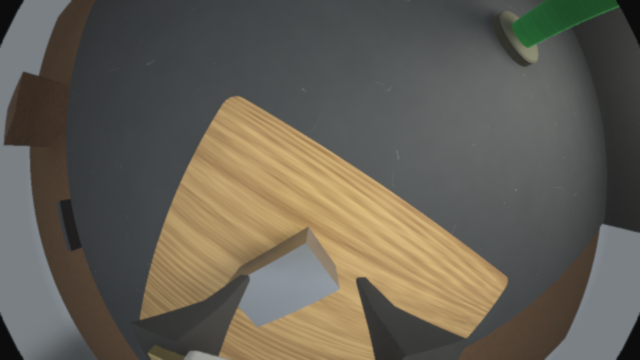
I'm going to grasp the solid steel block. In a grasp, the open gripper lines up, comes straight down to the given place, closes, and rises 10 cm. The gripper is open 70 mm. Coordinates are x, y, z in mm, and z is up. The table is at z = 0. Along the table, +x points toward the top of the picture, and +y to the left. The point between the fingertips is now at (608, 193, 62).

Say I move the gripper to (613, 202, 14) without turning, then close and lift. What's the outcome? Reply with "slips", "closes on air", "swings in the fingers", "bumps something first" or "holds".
slips

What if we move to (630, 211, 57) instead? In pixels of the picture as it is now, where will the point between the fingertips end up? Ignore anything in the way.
(274, 247)

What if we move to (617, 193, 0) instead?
(306, 238)

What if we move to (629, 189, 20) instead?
(310, 231)

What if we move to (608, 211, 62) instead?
(275, 279)

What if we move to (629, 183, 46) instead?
(317, 243)

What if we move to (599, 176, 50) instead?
(328, 283)
